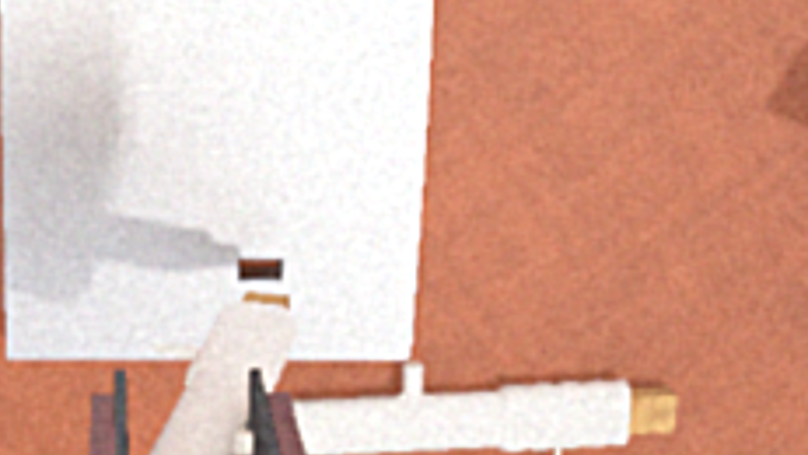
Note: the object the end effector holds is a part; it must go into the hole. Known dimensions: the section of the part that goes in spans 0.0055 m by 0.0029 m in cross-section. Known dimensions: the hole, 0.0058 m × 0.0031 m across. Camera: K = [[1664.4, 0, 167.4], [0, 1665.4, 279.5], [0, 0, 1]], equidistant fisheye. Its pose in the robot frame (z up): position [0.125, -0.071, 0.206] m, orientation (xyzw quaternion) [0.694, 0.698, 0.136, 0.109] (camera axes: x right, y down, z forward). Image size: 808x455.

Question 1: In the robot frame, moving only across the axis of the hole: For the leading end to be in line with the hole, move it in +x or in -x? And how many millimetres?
0.1 mm -x
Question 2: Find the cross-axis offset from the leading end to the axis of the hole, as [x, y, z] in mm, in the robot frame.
[-0.1, 0.0, 0.0]
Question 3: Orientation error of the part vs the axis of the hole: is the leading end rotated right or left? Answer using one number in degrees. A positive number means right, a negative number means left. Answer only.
15
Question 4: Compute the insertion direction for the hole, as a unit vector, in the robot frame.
[0.00, 0.00, -1.00]
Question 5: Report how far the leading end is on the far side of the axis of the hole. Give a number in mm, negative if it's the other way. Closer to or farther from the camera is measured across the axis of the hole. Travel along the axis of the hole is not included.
0.1
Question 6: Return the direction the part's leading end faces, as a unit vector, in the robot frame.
[-0.02, 0.27, -0.96]
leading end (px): (268, 303)
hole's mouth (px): (260, 270)
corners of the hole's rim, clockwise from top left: (237, 258), (283, 258), (282, 282), (237, 282)
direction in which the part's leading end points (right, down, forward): [0.24, -0.35, 0.91]
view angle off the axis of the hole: 20°
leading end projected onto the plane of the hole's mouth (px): (260, 271)
